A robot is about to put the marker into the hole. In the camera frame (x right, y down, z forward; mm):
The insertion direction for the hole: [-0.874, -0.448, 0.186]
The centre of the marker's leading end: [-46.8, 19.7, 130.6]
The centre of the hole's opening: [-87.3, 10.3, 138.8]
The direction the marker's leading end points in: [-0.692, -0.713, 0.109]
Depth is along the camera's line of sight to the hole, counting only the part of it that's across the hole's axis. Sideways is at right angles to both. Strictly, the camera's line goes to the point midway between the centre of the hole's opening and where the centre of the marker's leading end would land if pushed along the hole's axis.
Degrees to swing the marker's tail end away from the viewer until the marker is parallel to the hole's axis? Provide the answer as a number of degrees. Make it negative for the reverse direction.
-10.3

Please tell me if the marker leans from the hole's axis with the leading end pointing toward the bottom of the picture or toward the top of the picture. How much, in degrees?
Up, 16.1°

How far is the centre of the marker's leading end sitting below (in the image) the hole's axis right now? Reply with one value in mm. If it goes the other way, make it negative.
-9
